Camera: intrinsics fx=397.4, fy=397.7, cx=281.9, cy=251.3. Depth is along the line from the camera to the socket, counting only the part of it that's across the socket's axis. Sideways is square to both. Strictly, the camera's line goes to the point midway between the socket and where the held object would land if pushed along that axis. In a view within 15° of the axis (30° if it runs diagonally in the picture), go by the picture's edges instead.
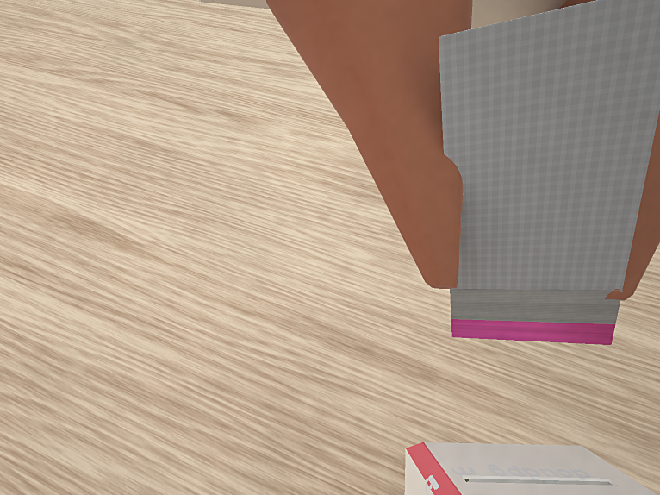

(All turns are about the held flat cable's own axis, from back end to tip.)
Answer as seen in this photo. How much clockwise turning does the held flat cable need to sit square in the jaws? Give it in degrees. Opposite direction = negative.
-19

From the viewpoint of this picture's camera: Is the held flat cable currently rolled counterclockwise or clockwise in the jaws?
Clockwise
